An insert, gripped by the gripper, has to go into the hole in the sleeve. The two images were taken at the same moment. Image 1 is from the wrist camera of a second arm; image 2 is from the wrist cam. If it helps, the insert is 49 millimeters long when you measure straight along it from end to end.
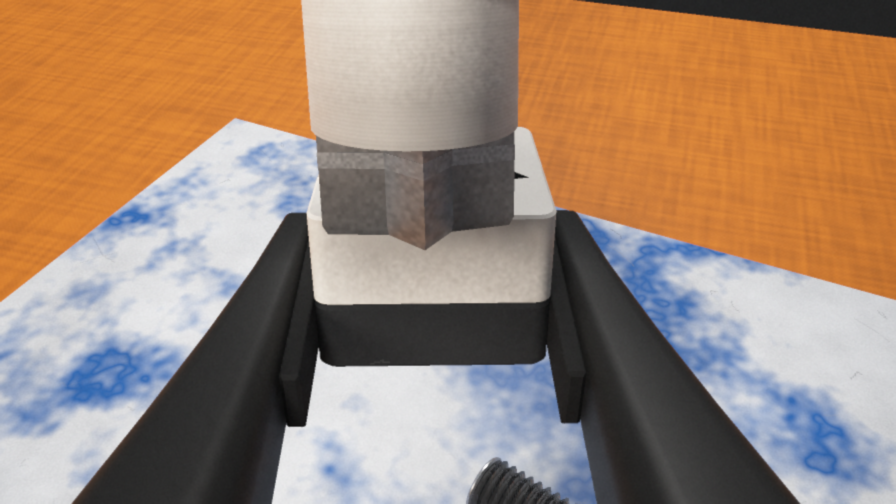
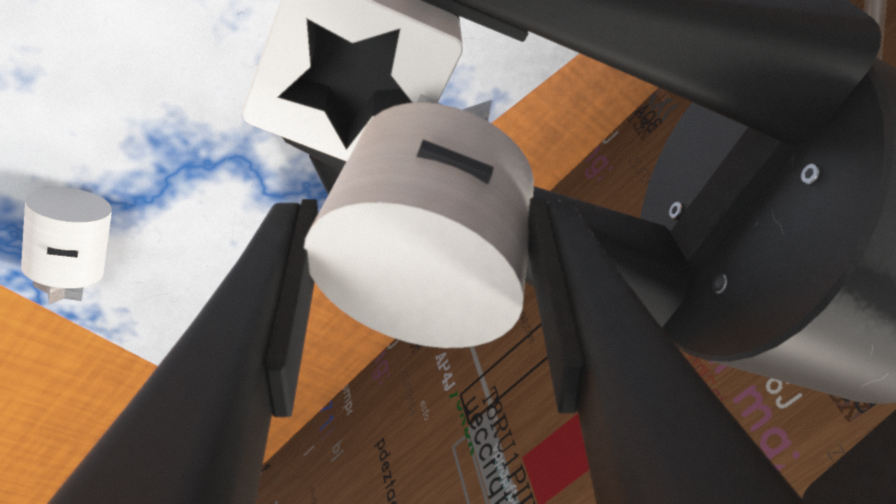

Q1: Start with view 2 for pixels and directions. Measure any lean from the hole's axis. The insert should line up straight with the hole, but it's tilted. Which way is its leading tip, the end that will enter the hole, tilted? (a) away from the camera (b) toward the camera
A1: a

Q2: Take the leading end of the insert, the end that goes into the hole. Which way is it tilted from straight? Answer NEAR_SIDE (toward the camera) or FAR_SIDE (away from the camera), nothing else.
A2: FAR_SIDE

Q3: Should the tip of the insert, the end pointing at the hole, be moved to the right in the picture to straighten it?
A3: No

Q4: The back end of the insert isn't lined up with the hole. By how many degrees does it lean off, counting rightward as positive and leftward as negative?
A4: -9°

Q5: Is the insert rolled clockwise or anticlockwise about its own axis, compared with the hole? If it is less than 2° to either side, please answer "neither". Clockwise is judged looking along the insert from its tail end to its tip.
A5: Anticlockwise

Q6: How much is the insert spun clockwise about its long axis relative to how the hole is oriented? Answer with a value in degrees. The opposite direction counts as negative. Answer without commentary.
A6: -5

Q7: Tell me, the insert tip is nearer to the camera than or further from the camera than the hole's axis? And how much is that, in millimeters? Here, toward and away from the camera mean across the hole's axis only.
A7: 9.9 mm further

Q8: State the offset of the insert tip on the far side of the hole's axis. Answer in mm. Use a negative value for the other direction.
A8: 9.9
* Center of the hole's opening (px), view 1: [431, 166]
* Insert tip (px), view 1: [417, 221]
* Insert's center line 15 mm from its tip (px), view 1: [413, 94]
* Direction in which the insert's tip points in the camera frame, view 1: [0.02, 0.95, 0.32]
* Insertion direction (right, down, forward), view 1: [0.00, 0.88, 0.48]
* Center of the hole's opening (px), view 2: [350, 83]
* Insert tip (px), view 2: [454, 140]
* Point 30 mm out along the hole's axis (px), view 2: [337, 160]
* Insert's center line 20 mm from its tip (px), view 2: [440, 187]
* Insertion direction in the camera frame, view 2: [-0.03, -0.58, 0.81]
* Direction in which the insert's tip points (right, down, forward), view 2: [0.13, -0.53, 0.84]
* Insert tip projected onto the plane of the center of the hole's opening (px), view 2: [454, 134]
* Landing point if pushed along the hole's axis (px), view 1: [417, 238]
